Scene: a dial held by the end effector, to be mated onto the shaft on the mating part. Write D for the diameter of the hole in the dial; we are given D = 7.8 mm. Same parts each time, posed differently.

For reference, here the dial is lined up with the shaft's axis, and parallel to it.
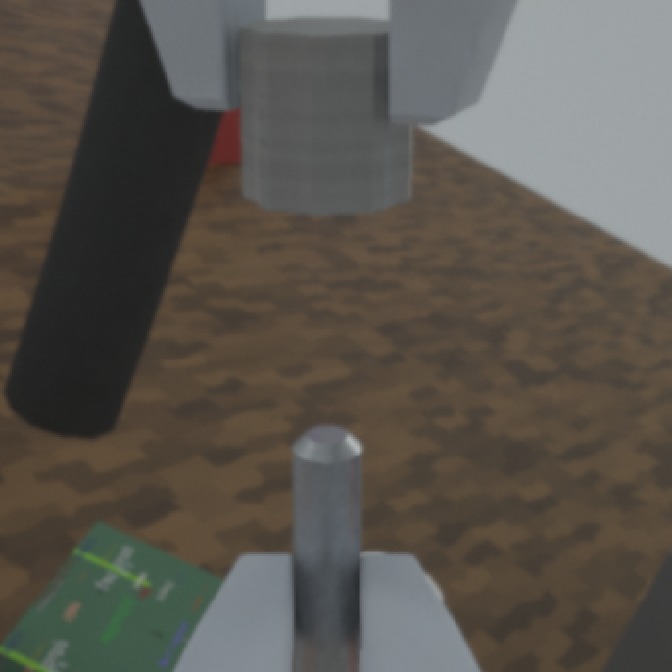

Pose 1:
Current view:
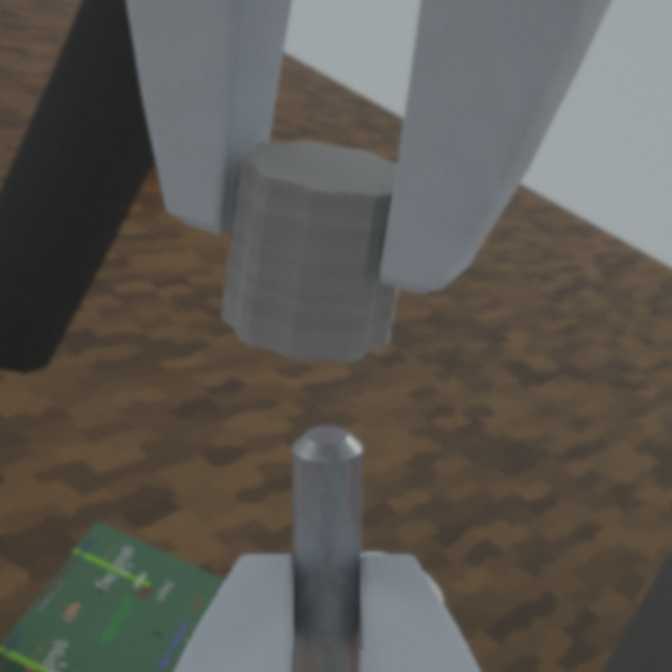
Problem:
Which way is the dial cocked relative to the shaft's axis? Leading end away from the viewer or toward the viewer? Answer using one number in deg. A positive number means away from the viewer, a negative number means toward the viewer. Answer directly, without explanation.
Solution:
3
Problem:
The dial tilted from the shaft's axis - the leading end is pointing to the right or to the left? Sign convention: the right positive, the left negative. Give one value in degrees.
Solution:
-8
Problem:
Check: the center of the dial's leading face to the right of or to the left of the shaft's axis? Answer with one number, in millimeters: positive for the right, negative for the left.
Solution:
-2
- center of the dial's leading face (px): (305, 327)
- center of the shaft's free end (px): (327, 434)
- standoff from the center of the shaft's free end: 14 mm

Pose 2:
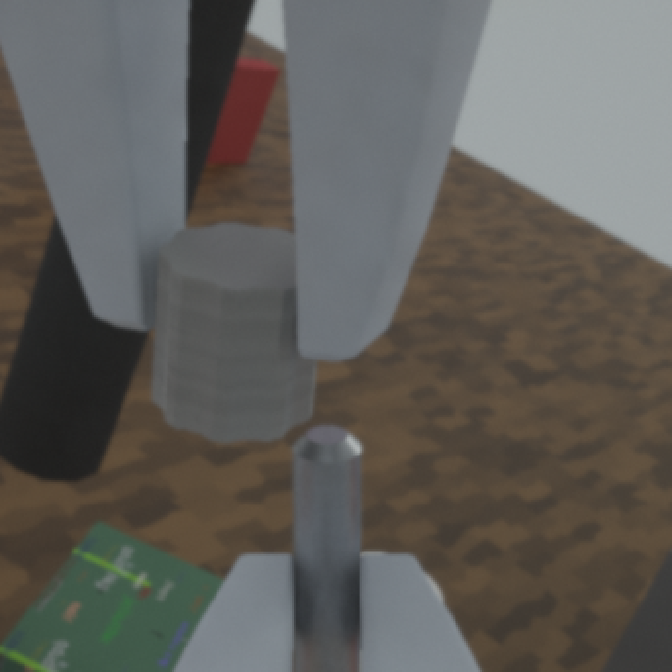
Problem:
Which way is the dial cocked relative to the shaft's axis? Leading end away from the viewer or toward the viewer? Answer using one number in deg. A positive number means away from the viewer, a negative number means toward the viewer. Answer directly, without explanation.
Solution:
6
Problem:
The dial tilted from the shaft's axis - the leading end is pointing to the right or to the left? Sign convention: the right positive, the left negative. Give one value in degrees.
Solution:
-5
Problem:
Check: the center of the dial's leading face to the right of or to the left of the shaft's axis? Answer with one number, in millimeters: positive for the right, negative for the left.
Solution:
-10
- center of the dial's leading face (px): (232, 402)
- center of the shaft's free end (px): (327, 434)
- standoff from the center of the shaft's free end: 4 mm

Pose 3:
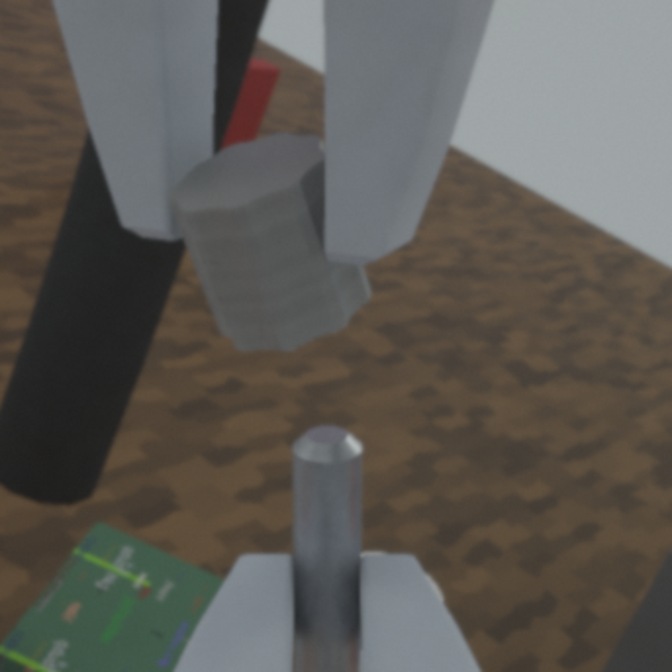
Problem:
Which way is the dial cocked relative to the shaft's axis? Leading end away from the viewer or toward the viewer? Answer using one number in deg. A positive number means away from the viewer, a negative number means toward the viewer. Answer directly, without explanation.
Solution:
10
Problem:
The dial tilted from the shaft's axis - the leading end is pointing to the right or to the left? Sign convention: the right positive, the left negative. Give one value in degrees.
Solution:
17
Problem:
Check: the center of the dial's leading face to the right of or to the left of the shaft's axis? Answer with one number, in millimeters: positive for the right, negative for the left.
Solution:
-3
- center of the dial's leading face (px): (296, 309)
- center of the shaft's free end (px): (327, 434)
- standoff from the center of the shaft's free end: 13 mm

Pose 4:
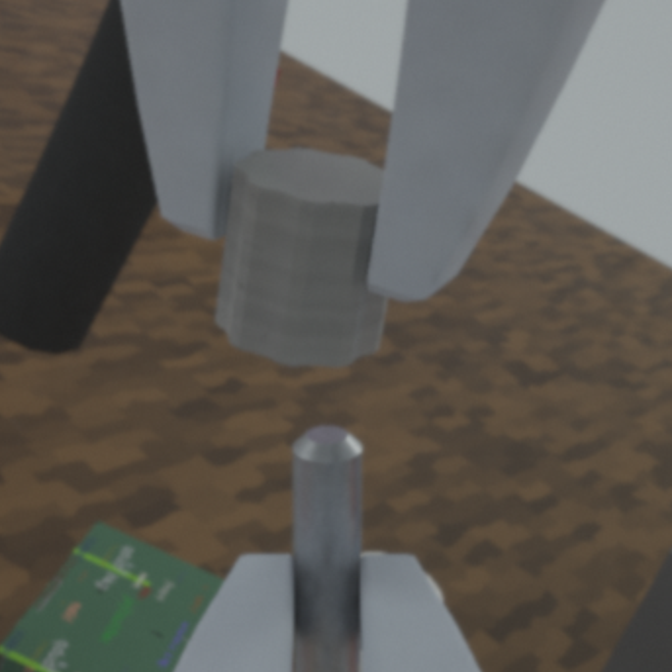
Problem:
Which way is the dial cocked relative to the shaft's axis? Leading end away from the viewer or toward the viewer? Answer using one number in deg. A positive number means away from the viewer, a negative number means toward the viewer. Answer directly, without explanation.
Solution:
5
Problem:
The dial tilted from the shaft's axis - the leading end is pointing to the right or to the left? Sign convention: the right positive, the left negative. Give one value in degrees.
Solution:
-8
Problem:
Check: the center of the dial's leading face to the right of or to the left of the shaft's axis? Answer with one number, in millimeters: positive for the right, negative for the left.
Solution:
-3
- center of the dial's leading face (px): (297, 331)
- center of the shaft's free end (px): (327, 434)
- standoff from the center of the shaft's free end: 13 mm

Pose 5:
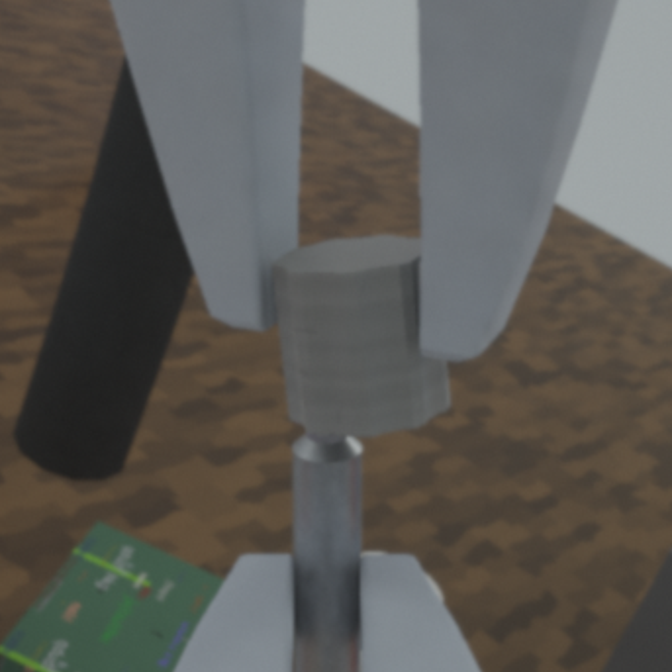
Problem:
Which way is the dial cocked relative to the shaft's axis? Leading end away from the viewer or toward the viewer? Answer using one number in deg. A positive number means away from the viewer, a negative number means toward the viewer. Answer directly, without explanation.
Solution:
-5
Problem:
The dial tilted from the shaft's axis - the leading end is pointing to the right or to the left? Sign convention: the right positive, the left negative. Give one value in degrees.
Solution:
6
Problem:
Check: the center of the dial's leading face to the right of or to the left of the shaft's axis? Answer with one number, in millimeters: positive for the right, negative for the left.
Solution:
5
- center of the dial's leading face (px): (369, 409)
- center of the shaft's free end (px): (327, 434)
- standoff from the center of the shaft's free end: 3 mm

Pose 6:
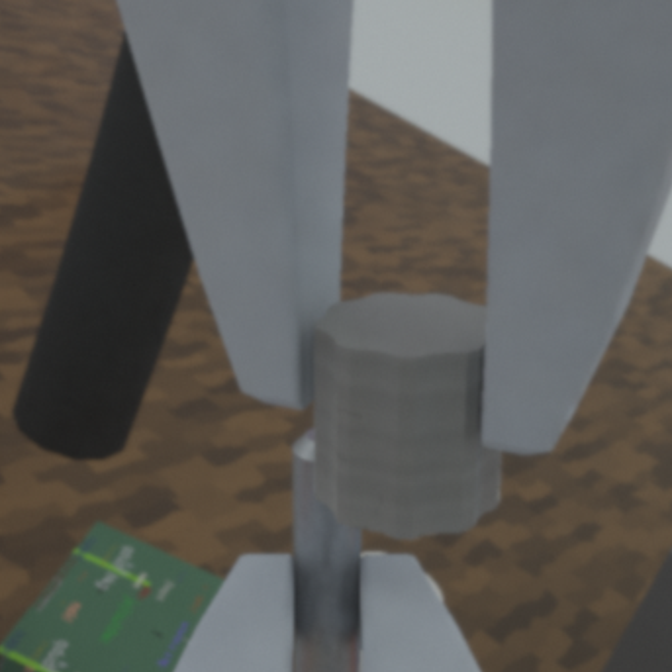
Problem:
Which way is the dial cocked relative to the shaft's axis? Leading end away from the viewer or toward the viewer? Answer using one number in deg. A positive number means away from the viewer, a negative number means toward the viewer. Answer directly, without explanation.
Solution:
0
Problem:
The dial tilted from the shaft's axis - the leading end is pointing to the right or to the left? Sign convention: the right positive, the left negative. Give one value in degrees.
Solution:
0
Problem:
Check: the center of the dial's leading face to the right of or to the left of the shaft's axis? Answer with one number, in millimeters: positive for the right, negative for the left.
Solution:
8
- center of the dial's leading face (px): (406, 494)
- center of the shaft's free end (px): (327, 434)
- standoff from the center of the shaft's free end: 2 mm

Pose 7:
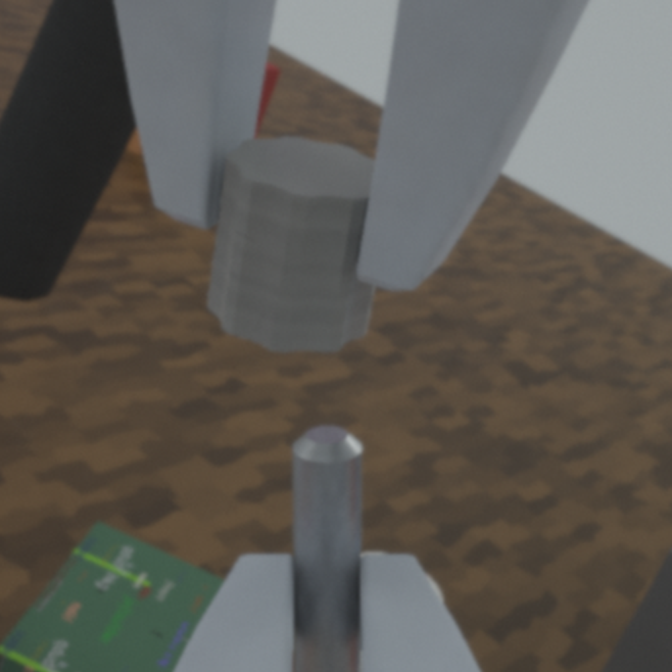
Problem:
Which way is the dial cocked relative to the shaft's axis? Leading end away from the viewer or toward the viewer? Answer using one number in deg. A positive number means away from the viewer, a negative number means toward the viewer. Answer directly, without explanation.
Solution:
7
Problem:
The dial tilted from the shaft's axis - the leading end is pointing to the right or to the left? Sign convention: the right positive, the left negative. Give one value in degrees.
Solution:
-9
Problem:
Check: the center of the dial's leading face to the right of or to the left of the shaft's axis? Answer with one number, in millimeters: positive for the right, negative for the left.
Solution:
-4
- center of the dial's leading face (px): (287, 315)
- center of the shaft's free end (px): (327, 434)
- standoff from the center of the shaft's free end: 13 mm
